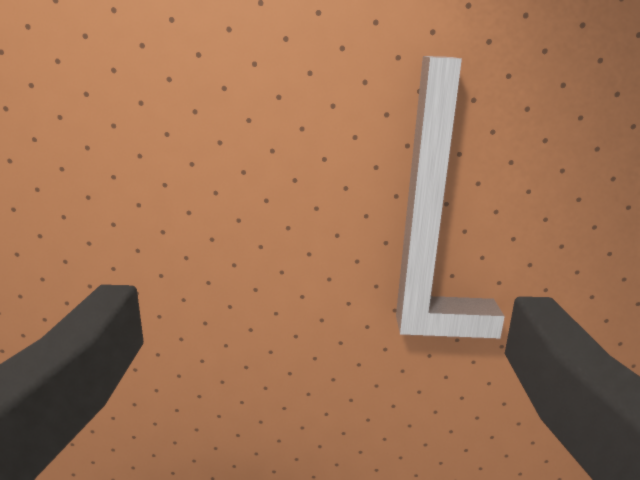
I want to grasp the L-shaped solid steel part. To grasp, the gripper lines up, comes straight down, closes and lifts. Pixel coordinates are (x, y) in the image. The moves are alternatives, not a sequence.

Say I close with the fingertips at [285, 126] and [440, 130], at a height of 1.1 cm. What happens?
A finger hits the L-shaped solid steel part on the way in.

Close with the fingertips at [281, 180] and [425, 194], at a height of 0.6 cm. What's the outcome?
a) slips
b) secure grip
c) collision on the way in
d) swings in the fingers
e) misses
c

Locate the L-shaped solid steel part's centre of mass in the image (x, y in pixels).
[432, 231]
